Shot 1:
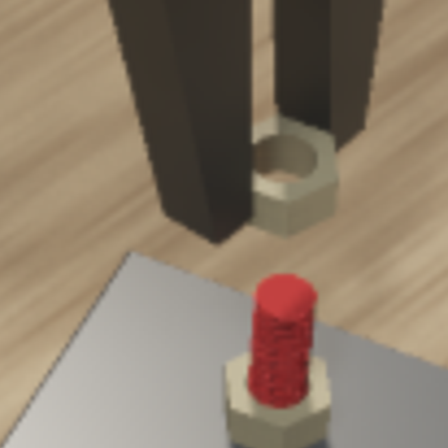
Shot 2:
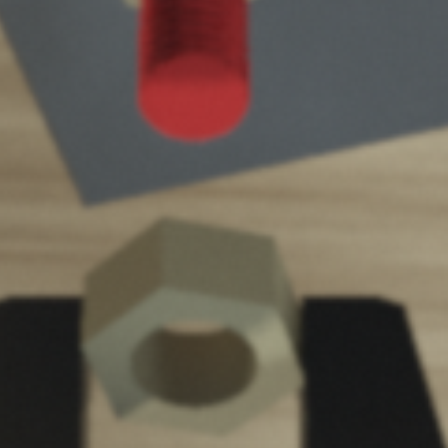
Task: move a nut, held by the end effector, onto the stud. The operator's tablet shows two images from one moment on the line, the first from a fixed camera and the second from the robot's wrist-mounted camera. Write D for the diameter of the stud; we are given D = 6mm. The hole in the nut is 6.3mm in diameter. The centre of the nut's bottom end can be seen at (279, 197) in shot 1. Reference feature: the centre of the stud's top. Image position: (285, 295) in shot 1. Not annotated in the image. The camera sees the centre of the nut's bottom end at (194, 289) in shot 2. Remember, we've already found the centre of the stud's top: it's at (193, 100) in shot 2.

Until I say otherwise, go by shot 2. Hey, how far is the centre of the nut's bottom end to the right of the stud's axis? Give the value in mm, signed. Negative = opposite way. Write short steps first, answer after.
Leading end at (194, 289), stud at (193, 100)
Gap along the axis ≈ 12.1 mm
Pushed straight on, it lands at (194, 124)
Its miss has a component of 0.4 px right
Scale that way ≈ 19.03 px/mm
Offset = 0.4 / 19.03 = 0.0 mm
Answer: 0.0
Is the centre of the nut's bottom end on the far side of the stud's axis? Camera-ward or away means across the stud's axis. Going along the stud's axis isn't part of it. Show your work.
Shot 2: leading end at (194, 289), stud at (193, 100)
Shot 1: leading end at (279, 197), stud at (285, 295)
Let g be the gap along the axis, d the offset away from shot 2's camera, and s the offset to the right in shot 2
s ≈ 0.0 mm
In shot 2 it looks 9.3 mm out along the axis: 0.66 g + 0.75 d = 9.3
In shot 1 it looks -1.3 mm across the axis (right is positive): -0.8 d - 0.6 s = -1.3
Solving: g = 12.2 mm, d = 1.6 mm
Answer: yes
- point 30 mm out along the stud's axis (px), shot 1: (305, 66)
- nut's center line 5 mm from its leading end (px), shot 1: (282, 159)
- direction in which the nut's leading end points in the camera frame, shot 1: [0.02, 0.69, 0.72]
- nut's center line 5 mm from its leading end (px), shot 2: (194, 363)
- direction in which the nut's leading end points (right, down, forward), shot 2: [0.00, -0.77, 0.64]
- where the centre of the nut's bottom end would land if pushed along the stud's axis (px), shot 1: (272, 286)
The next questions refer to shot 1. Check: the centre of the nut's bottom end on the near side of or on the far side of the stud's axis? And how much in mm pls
far side, 1.0 mm
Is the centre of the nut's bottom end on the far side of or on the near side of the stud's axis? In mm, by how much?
far side, 1.0 mm
